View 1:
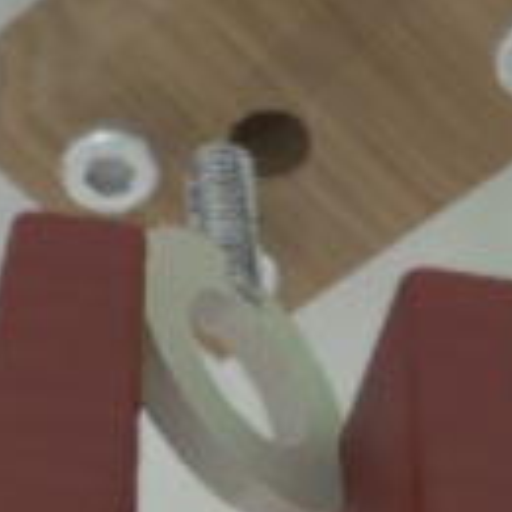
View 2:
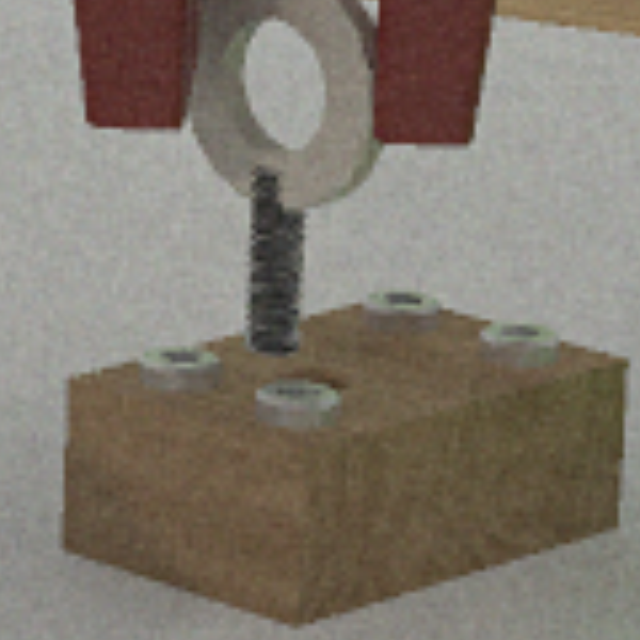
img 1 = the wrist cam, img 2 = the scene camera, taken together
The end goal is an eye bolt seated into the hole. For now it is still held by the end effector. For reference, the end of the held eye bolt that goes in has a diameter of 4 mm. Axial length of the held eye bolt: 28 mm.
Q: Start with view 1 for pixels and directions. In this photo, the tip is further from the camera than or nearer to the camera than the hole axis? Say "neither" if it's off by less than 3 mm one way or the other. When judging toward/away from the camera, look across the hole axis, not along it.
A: neither

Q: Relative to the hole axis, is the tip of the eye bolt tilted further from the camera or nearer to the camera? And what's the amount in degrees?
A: 0°
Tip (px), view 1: (219, 168)
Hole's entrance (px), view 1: (270, 148)
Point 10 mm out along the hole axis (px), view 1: (279, 250)
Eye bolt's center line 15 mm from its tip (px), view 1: (229, 331)
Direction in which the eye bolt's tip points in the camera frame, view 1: [-0.04, -0.66, 0.75]
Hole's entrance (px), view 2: (314, 380)
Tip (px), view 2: (271, 349)
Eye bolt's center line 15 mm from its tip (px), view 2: (281, 139)
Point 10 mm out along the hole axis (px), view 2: (321, 240)
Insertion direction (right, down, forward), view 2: [-0.02, 0.98, 0.21]
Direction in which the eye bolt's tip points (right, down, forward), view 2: [-0.02, 0.98, 0.21]
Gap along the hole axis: 2.1 mm
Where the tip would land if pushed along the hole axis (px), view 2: (270, 379)
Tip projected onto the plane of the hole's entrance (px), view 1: (218, 147)

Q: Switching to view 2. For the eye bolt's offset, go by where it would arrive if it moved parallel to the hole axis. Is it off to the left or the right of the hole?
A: left

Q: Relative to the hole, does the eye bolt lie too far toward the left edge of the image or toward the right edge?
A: It lies too far toward the left edge.
